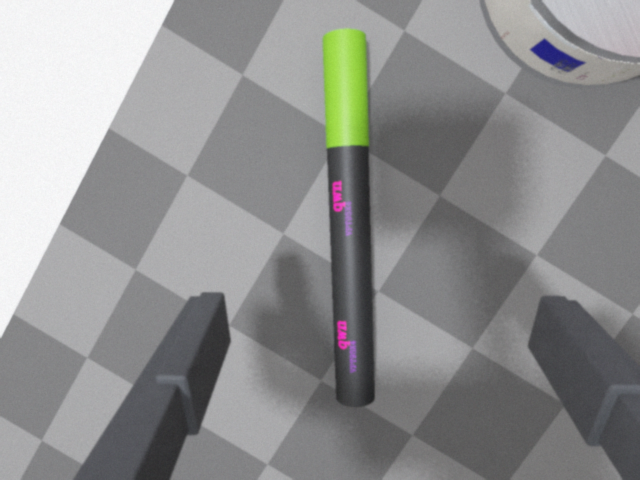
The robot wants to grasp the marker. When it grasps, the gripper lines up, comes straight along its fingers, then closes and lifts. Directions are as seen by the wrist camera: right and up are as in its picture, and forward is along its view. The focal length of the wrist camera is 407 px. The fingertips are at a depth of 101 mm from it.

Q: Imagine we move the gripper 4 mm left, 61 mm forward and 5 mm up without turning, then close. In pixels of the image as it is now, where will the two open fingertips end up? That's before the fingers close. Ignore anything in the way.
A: (252, 275) and (440, 277)

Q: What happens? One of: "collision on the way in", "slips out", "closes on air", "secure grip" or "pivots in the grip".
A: secure grip
